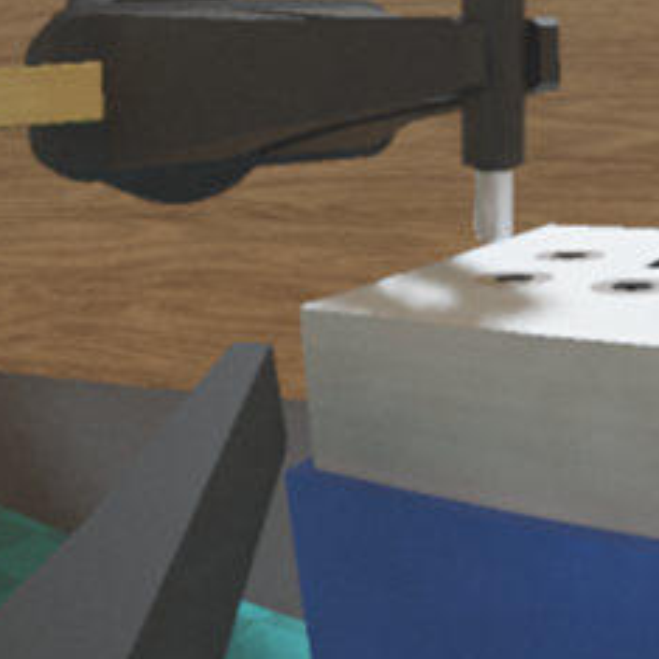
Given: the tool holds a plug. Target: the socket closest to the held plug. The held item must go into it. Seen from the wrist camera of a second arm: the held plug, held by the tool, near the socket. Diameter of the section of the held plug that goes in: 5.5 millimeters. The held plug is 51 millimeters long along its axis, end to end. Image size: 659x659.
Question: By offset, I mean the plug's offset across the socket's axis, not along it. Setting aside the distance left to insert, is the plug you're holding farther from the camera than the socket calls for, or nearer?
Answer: Farther
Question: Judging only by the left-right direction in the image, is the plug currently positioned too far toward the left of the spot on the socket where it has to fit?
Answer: Yes
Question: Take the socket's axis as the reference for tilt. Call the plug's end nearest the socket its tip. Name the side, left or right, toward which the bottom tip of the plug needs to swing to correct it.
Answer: right
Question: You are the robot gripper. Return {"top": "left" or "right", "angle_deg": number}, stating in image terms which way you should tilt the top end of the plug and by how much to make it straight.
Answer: {"top": "left", "angle_deg": 2}
